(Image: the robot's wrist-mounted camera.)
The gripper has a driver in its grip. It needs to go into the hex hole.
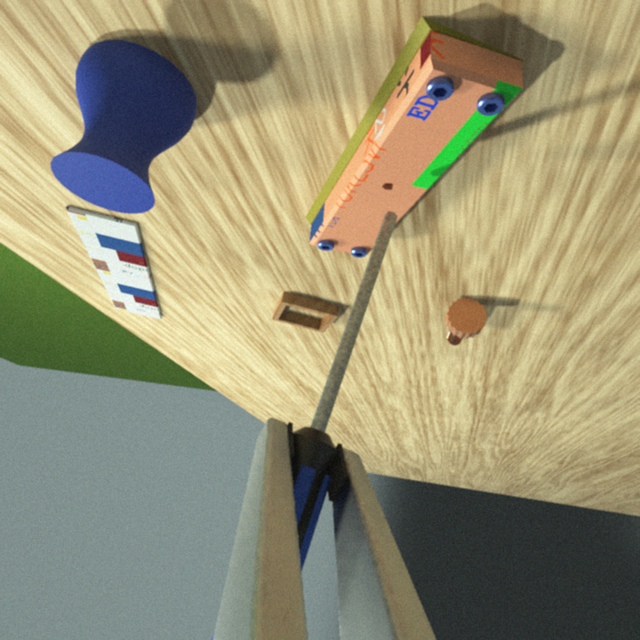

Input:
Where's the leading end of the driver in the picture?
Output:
[391, 214]
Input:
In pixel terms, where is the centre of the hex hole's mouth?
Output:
[388, 186]
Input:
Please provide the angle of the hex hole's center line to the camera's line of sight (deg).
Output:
57
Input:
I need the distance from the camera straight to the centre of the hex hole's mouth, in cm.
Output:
18.0 cm
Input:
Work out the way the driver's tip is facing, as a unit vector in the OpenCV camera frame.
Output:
[0.32, -0.86, 0.38]
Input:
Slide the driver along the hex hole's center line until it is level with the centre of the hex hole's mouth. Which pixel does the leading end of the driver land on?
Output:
[392, 183]
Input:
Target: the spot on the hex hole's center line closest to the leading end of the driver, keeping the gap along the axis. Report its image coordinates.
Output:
[387, 217]
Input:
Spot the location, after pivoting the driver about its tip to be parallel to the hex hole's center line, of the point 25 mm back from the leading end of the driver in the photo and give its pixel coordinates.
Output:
[388, 288]
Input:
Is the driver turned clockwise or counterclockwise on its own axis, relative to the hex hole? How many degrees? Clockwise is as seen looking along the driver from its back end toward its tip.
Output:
Can't tell exactly from this view: somewhere between 26 degrees clockwise and 7 degrees counterclockwise. I'd look again from closer, or from another side.
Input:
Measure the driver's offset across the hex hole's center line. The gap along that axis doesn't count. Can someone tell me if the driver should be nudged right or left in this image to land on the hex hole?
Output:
It should be nudged left.
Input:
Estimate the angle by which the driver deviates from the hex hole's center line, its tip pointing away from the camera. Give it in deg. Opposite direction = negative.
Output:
6
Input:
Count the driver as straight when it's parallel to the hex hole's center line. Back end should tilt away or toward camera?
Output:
away
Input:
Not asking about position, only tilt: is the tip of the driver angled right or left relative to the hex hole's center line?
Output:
right
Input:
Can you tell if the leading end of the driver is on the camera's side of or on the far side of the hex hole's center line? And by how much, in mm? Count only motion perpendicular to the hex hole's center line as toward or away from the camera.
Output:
2.0 mm to the camera's side
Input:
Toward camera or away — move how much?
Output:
2.0 mm away from the camera.
